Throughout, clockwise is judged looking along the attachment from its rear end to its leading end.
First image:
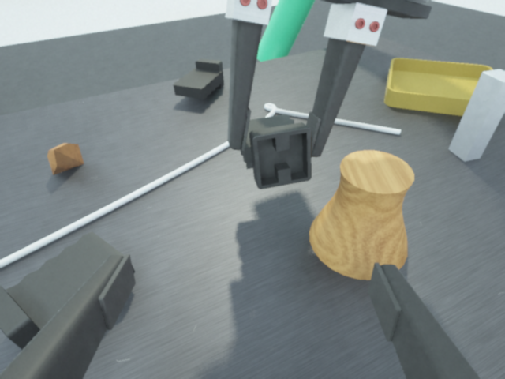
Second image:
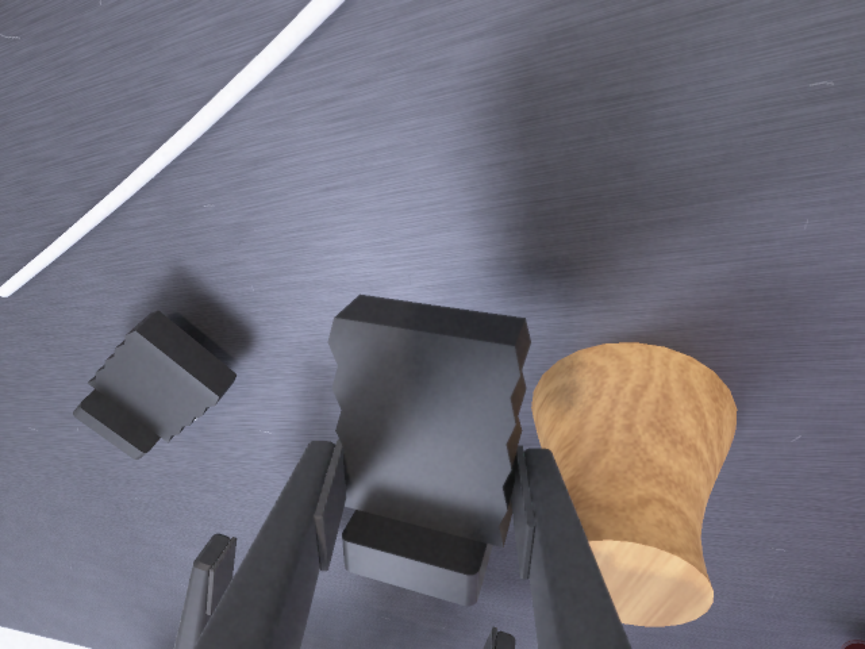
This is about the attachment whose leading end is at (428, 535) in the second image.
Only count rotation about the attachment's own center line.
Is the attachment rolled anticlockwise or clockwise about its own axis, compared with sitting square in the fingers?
Clockwise
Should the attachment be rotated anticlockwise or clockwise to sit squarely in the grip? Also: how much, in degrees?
Anticlockwise, 16 degrees
